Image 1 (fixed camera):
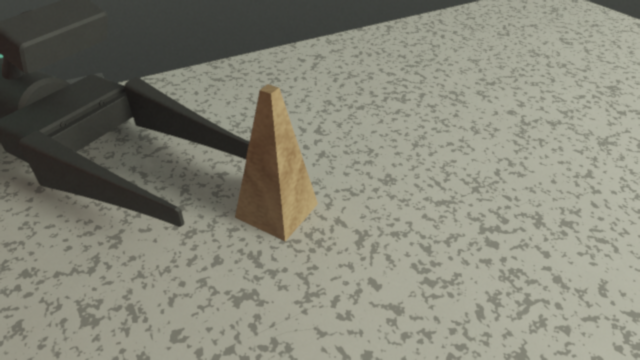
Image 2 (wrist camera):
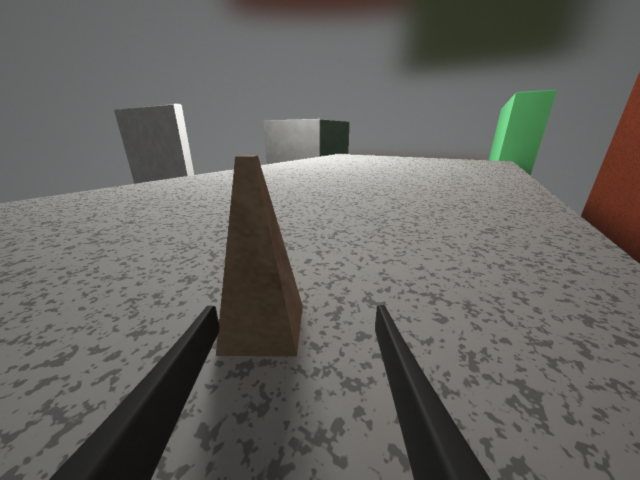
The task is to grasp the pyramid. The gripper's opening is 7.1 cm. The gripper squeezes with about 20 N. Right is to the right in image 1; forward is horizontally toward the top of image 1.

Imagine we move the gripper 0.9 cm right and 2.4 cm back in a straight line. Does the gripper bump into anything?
Yes
